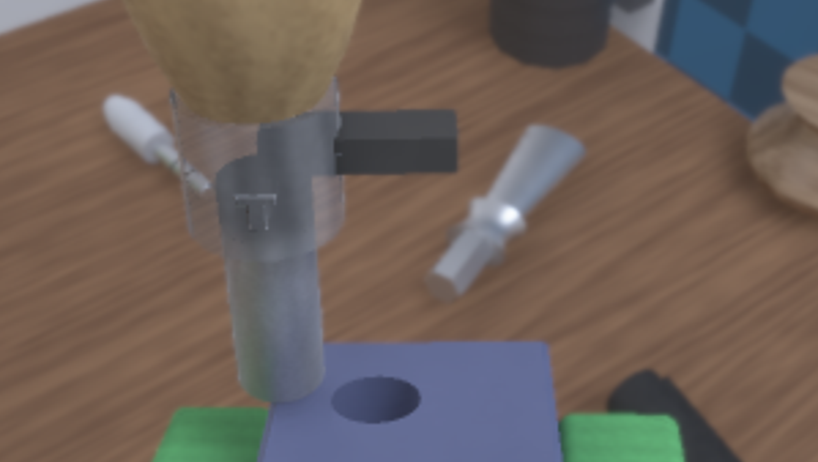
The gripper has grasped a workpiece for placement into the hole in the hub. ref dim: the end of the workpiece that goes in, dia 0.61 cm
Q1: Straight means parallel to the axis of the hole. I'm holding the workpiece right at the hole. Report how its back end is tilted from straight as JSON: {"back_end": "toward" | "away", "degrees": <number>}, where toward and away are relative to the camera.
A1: {"back_end": "toward", "degrees": 9.4}
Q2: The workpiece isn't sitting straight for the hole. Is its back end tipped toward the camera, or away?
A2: Toward
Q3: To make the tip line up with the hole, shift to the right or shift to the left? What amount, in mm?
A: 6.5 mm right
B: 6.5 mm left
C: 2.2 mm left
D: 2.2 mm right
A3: A
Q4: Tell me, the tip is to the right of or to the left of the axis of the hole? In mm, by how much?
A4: left, 6.5 mm
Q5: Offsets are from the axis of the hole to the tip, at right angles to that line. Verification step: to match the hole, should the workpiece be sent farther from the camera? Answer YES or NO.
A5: NO
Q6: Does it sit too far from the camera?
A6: Yes.
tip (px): (282, 376)
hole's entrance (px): (376, 399)
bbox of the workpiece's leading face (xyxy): [238, 349, 325, 404]
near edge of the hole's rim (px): (379, 423)
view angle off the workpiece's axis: 50.5°
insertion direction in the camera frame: [0.00, 0.89, 0.46]
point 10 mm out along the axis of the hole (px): (370, 272)
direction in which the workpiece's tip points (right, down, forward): [-0.02, 0.80, 0.59]
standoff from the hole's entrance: 1.3 mm
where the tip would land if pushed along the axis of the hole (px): (283, 391)
